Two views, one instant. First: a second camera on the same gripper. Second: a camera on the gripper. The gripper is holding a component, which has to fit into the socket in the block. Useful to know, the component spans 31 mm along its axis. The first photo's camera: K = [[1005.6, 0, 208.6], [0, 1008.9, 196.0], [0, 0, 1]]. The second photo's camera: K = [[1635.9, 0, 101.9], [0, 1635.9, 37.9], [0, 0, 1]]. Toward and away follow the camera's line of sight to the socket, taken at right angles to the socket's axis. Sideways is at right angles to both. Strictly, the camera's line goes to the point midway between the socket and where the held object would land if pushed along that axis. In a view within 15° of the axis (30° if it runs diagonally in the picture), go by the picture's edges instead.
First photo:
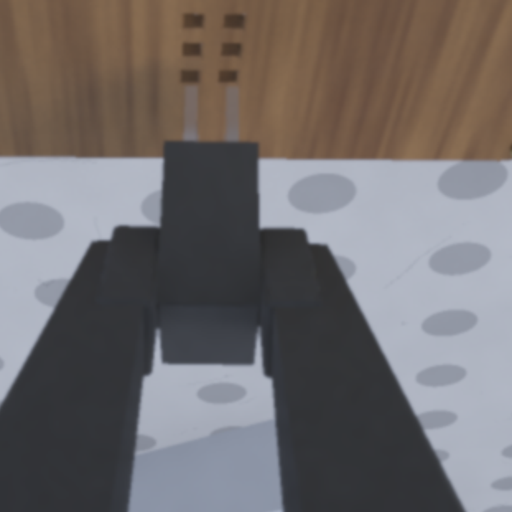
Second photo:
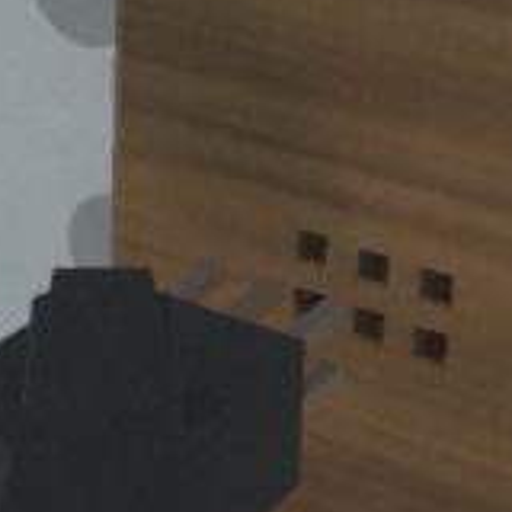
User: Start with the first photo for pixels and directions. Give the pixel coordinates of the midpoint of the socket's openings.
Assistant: [211, 51]
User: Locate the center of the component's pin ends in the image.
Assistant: [211, 114]
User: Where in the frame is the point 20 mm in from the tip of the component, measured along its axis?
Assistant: [209, 250]
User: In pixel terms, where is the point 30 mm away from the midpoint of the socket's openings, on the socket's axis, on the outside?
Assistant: [220, 246]
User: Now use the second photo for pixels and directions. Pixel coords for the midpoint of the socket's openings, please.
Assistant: [368, 296]
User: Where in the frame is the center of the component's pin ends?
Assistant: [274, 320]
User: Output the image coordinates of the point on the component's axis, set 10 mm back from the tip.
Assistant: [200, 376]
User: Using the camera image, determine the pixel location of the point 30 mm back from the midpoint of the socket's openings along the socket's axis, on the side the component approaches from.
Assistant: [166, 508]
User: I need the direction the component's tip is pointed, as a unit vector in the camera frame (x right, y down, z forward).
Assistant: [0.59, -0.26, 0.76]
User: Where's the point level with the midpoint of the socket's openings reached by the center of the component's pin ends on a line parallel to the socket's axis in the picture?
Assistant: [315, 280]
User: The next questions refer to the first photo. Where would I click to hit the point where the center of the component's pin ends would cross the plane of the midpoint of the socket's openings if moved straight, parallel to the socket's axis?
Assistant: [209, 75]
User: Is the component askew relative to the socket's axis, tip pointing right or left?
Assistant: Right
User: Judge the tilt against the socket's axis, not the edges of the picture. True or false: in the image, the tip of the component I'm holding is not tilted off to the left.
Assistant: True
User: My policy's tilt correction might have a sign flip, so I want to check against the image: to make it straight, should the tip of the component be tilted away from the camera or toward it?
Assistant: The tip should be tilted away from the camera.
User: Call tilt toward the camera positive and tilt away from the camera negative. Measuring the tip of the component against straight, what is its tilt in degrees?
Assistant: +3°
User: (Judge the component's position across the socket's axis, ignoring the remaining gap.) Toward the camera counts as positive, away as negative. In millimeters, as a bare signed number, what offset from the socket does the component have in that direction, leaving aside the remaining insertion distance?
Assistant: -4.5
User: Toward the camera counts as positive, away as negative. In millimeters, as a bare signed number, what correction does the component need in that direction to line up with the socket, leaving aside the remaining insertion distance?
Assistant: 4.5
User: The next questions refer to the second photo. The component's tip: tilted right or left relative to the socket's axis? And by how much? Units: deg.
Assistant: 4° right
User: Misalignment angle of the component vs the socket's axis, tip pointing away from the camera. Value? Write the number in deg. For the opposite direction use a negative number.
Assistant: 0
